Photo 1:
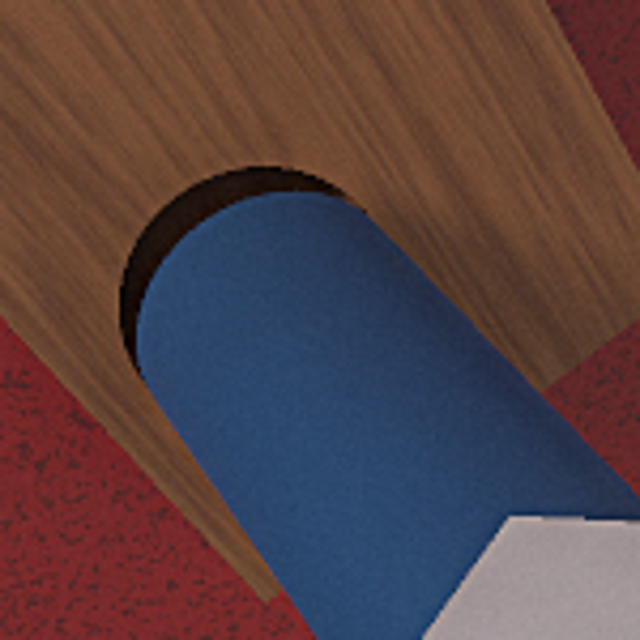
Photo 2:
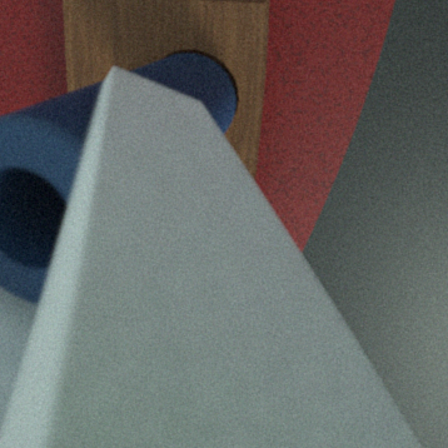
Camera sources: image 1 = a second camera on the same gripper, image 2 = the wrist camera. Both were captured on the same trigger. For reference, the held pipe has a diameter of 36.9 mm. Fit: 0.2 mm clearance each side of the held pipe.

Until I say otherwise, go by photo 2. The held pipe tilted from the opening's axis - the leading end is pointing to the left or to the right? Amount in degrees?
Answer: 1 degree right
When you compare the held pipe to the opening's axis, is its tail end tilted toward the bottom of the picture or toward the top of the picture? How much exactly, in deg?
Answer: 11 degrees up
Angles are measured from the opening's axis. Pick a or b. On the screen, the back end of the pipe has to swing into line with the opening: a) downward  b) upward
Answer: a
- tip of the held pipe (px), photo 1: (275, 322)
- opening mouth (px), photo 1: (262, 305)
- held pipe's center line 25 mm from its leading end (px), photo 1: (357, 423)
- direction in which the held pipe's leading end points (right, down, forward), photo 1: [-0.53, -0.59, 0.61]
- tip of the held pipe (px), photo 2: (187, 101)
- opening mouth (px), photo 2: (191, 95)
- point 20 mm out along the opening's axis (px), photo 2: (178, 116)
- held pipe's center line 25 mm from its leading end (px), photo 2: (168, 116)
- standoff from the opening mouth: 7 mm
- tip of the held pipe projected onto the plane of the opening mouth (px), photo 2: (191, 95)
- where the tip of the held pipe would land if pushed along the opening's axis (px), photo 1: (262, 305)
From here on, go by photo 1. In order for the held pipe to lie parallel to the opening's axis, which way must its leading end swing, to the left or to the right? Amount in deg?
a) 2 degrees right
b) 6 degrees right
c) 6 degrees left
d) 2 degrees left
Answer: b
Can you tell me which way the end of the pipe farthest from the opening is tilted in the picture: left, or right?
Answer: Right
